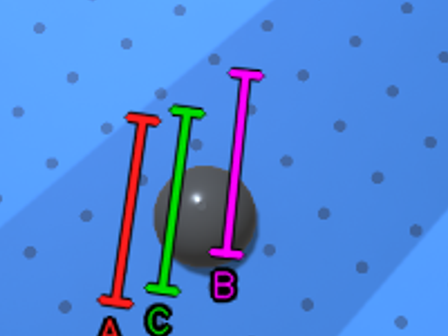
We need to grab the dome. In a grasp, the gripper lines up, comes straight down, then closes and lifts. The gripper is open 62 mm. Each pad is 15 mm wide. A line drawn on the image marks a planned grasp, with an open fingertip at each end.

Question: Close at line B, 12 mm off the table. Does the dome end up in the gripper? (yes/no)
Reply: no
